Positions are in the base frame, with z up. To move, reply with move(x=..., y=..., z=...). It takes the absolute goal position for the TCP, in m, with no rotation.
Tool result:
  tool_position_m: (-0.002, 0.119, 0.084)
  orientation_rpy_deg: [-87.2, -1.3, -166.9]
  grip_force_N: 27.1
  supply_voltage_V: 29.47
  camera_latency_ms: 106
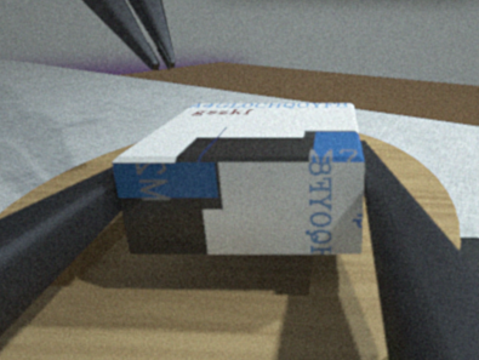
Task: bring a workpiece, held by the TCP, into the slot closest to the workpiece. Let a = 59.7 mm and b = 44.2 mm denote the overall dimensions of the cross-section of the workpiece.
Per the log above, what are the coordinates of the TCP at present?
(-0.002, 0.119, 0.084)

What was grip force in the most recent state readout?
27.1 N

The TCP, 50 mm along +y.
move(x=-0.002, y=0.169, z=0.084)
